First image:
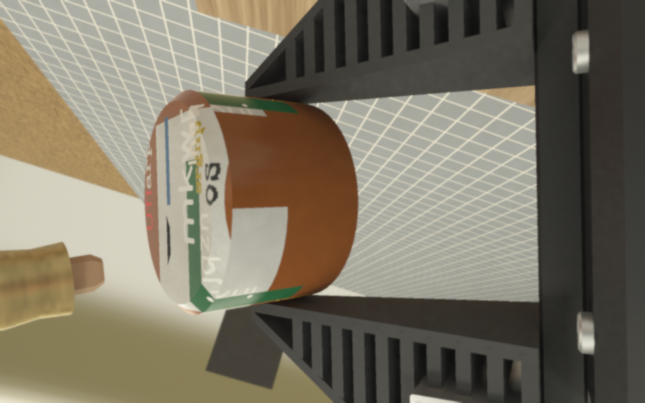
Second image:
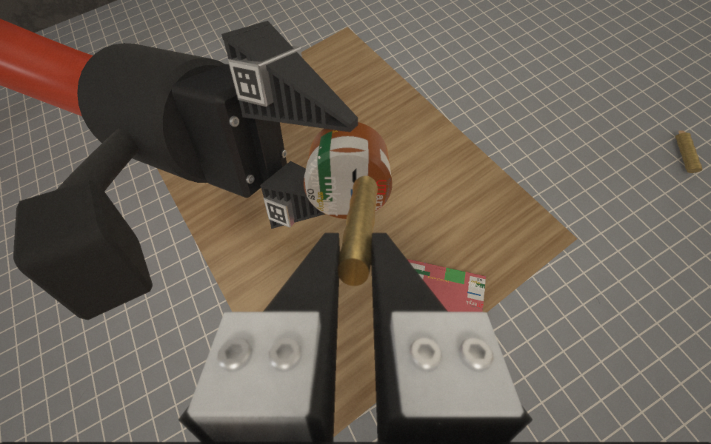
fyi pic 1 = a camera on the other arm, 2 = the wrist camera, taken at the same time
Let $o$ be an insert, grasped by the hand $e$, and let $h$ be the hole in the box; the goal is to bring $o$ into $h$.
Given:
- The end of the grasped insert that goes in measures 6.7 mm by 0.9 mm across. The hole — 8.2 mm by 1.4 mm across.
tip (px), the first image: (103, 271)
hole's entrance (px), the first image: (168, 240)
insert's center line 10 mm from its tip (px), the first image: (39, 283)
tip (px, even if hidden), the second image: (366, 181)
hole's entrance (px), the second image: (354, 177)
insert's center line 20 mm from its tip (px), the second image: (361, 211)
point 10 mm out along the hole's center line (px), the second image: (354, 191)
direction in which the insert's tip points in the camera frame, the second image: [0.10, -0.63, 0.77]
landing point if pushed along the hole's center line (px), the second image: (365, 167)
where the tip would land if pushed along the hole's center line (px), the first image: (161, 265)
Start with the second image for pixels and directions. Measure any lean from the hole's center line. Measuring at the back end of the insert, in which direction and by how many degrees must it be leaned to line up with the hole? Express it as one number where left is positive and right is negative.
-6°
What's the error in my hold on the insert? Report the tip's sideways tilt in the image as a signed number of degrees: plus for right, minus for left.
6°
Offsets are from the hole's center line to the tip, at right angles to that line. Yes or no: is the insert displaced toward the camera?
Yes
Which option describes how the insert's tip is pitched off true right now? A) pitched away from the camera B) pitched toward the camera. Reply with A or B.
A
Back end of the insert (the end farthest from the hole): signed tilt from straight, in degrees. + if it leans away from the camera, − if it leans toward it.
-4°
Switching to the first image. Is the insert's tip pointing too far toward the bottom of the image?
No
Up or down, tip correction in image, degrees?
Down 5°
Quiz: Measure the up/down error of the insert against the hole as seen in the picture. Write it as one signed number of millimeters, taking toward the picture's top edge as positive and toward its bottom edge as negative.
-4.5 mm
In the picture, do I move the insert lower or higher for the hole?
Move it higher in the picture.
